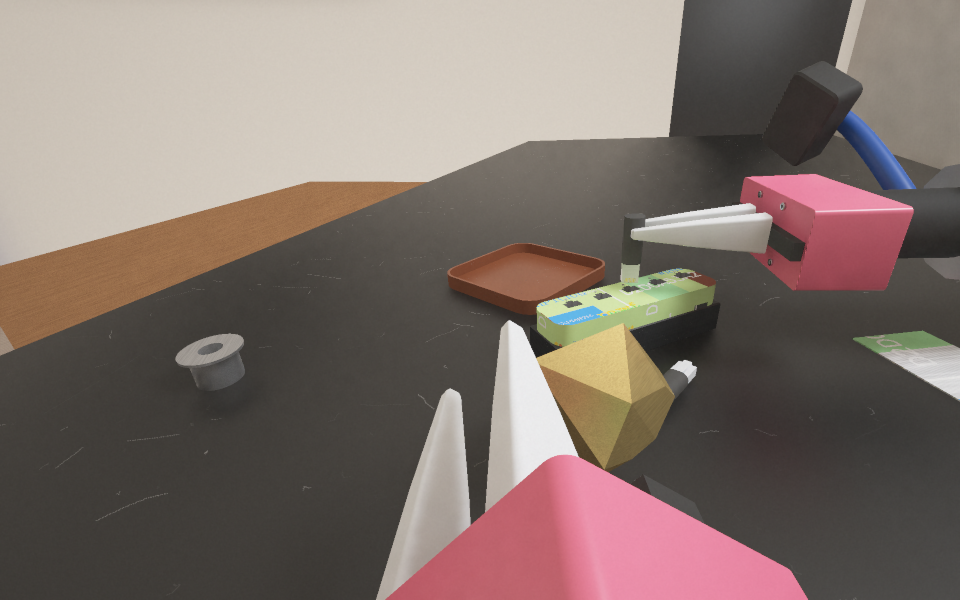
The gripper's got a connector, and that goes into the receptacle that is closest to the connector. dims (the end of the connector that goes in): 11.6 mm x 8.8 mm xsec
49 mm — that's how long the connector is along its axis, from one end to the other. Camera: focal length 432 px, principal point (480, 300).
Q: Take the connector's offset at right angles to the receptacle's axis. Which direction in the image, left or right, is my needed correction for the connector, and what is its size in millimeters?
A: Right, 1.7 mm
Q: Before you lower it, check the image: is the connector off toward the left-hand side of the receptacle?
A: Yes
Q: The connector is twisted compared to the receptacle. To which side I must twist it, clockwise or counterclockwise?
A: Counterclockwise
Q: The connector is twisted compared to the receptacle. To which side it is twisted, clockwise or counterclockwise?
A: Clockwise
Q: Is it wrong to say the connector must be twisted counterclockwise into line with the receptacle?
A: No
